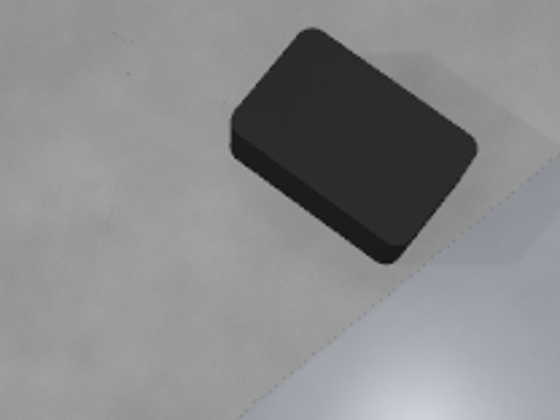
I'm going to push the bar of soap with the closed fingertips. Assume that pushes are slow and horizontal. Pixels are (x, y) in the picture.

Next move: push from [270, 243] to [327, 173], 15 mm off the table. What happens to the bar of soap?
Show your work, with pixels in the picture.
In the picture, it goes mostly up.
The center of mass is at [349, 147]. Projected to the push's height, it's at [350, 143].
The push's line passes through the center of mass.
Pushing up, through the center of mass, slides it with almost no turn.
Answer: It slides along with almost no turn.
